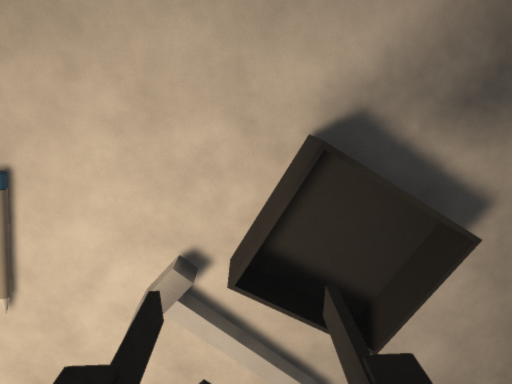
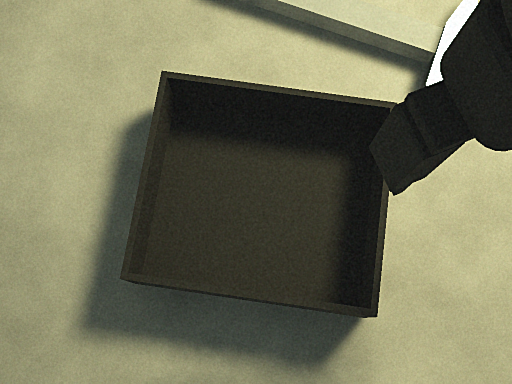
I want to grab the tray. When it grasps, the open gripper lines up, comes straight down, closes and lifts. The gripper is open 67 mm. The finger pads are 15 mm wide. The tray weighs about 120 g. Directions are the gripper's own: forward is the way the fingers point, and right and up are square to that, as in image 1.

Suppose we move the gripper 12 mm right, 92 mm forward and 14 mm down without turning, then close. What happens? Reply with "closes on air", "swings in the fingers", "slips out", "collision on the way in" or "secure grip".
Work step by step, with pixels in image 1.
Open fingertips: (216, 232) and (304, 230)
Their height above the table: 25 mm
Way in: clear.
The fingers overlap it by 14 mm from their tips.
Width at the pads: 13 mm
Once gripped, the pads press on it head-on.
Weight: about 120 g
Center of mass: (341, 246), 72 mm horizontally from the middle of where it's gripped
The pads can hold that.
Answer: secure grip

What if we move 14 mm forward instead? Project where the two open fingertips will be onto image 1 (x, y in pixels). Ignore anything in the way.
(171, 283) and (315, 279)

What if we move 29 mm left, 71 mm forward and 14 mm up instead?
(148, 210) and (251, 208)

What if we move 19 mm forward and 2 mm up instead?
(173, 272) and (313, 268)
